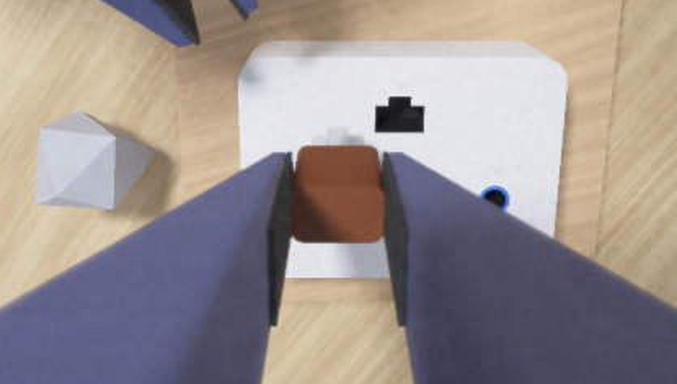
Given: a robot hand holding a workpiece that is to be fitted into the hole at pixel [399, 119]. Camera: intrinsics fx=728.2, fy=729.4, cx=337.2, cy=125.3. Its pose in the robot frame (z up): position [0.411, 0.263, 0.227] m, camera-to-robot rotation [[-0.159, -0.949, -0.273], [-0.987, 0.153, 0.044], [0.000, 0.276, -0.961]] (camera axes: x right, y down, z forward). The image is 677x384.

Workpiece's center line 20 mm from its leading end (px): x=337, y=178
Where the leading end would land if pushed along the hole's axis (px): x=338, y=137
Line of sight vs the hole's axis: 16°
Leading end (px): x=338, y=148
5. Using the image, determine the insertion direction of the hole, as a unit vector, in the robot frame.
[0.00, 0.00, -1.00]
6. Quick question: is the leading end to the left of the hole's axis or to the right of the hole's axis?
Left
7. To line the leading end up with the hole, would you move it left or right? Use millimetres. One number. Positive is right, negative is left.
15.6
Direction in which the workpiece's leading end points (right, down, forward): [0.00, -0.28, 0.96]
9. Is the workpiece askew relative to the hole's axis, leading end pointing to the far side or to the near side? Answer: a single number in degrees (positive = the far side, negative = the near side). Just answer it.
0
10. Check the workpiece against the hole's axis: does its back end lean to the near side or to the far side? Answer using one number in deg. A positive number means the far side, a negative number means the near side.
0
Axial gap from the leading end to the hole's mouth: 9.1 mm
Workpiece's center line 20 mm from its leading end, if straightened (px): x=338, y=178
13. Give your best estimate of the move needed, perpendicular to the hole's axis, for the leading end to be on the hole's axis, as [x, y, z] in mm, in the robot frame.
[2.2, -15.6, 0.0]
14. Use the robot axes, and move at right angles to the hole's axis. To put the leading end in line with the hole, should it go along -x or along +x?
+x
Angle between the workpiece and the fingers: 3°
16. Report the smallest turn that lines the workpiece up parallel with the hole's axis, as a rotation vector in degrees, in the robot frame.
[0, 0, 0]
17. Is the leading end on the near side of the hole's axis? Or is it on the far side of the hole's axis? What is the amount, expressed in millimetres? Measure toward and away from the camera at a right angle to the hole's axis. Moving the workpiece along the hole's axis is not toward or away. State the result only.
2.3 mm to the far side
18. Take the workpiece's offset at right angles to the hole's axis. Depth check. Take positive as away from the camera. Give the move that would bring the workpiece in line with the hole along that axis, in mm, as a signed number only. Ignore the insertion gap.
-2.3
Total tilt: 0°
